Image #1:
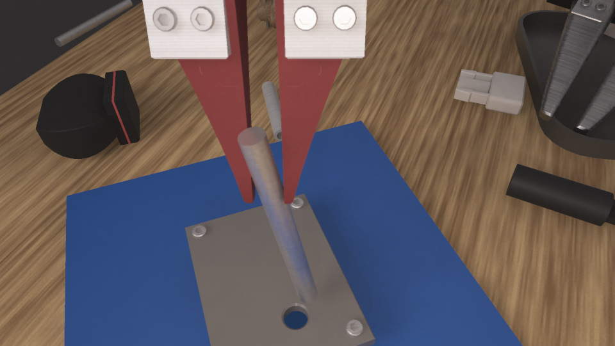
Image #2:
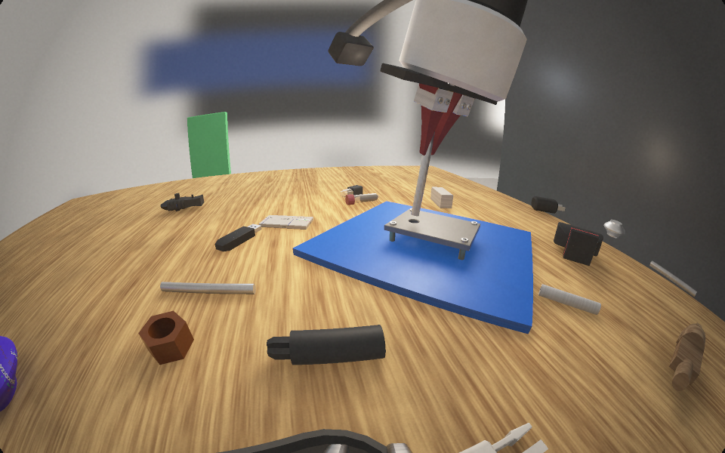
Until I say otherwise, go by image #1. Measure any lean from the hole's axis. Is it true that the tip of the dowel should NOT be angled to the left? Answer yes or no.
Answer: no

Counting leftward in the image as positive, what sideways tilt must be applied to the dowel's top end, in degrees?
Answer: -9°

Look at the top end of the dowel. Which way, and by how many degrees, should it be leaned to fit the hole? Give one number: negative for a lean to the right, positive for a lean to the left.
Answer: -9°

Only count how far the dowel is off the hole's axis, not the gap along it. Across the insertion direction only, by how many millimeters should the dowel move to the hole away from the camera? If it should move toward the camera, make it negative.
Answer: -4.0 mm

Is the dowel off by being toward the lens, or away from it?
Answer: Away from the lens, 4.0 mm.

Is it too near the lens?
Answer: No

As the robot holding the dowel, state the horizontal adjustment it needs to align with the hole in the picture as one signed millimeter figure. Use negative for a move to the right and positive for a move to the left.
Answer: +4.9 mm

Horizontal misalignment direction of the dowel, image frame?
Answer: right

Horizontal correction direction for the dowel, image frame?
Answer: left
